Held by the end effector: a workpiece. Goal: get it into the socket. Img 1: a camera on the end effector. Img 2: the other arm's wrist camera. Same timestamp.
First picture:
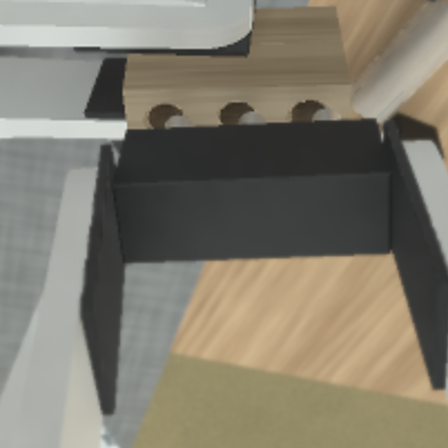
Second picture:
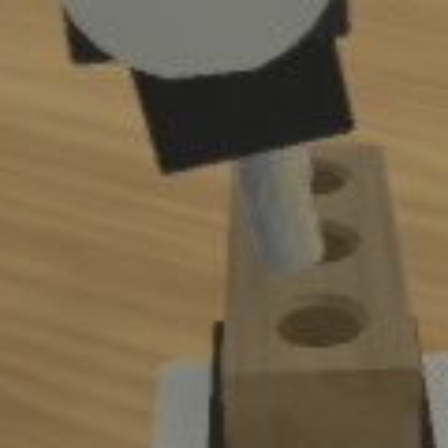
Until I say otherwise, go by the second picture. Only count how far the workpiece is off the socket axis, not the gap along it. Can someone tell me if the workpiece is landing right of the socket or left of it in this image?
It's landing left of it.

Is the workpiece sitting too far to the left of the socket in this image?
Yes

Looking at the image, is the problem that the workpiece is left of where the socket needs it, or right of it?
It's left of it.

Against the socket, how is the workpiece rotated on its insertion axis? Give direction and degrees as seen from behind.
Anticlockwise 2°

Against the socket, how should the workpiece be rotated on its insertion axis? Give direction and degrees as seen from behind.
Clockwise 2°

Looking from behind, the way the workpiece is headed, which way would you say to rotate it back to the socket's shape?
Clockwise.

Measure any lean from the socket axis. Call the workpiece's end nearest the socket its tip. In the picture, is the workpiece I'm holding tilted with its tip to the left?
No

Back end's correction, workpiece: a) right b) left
a

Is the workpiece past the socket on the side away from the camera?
Yes
